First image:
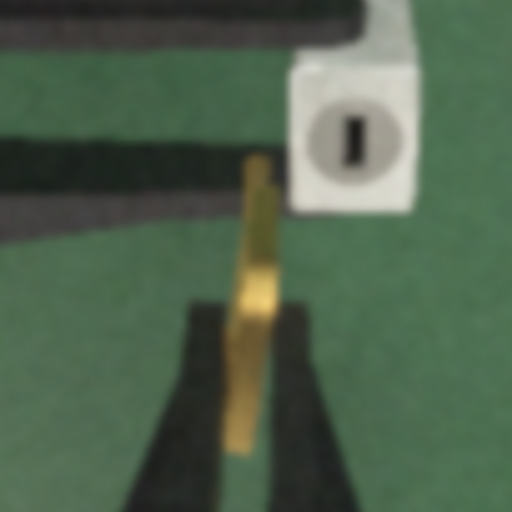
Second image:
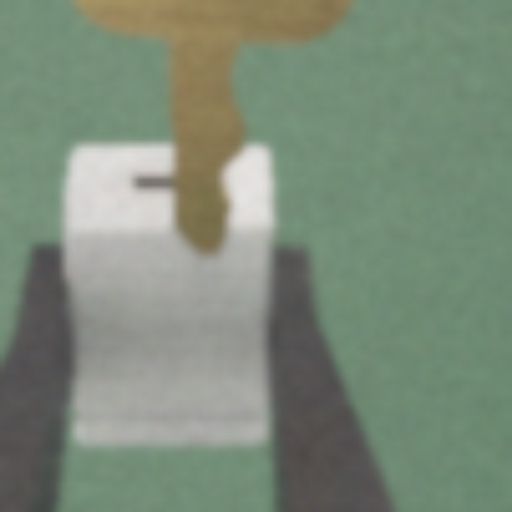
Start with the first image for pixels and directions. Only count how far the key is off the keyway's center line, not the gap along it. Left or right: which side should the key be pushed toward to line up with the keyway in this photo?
right

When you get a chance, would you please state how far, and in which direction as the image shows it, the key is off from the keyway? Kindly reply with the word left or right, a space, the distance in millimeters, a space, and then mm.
left 12.8 mm

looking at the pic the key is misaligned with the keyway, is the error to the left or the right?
to the left

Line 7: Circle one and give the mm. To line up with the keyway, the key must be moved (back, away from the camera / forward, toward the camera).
Forward, toward the camera, 3.7 mm

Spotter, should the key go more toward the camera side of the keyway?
Yes
